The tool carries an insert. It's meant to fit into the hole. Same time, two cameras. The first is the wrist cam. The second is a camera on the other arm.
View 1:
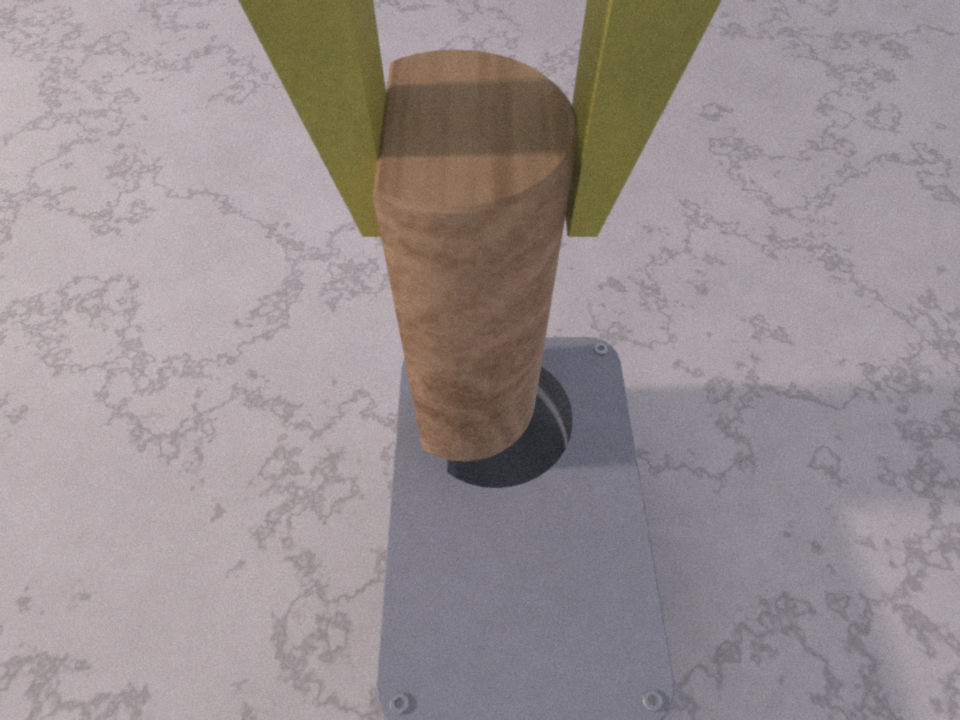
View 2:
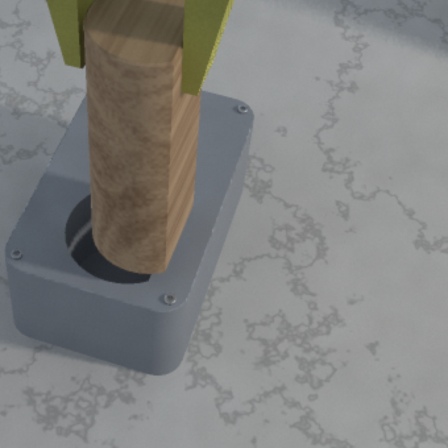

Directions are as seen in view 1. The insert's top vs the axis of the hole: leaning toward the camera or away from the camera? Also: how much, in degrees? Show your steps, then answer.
If it were straight, the insert would be seen about 31° from end-on
It's seen about 28° from end-on
Its top leans 31 - 28 = 3° toward the camera, so its lower end points away from the camera
Answer: Toward, 3°
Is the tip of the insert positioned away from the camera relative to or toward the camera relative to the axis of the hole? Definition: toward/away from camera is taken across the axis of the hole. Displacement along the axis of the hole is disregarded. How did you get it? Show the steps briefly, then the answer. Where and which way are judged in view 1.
View 1: lower end at [465, 397], hole at [495, 416]
View 2: lower end at [148, 230], hole at [127, 232]
Let g be the gap along the axis, d the offset away from view 1's camera, and s the offset to the right in view 1
s ≈ -8.1 mm
In view 1 it looks 5.3 mm out along the axis: 0.49 g + 0.87 d + 0.04 s = 5.3
In view 2 it looks 0.7 mm out along the axis: 0.61 g - 0.77 d + 0.22 s = 0.7
Solving: g = 7.1 mm, d = 2.4 mm
Answer: Away
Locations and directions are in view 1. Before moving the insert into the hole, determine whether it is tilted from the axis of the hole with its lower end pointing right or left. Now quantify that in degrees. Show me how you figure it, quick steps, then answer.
Lower end at [465, 397]
50 mm back along its center line: [460, 278]
If it were straight, that would be at [452, 269]
The difference has a component of 7.3 px right
At about 4.95 px/mm, that's 7.3 / 4.95 = 1.5 mm
Its top leans asin(1.5 / 50) = 2° that way, so its lower end points left
Answer: Left, 2°
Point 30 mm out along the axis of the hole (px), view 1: [494, 353]
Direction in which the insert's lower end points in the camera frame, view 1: [0.00, 0.53, 0.85]
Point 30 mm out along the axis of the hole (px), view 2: [128, 175]
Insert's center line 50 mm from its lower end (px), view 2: [151, 120]
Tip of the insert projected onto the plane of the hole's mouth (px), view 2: [148, 243]
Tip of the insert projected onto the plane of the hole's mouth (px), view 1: [466, 410]
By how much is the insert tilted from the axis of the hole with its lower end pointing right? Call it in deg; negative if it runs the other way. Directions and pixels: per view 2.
1
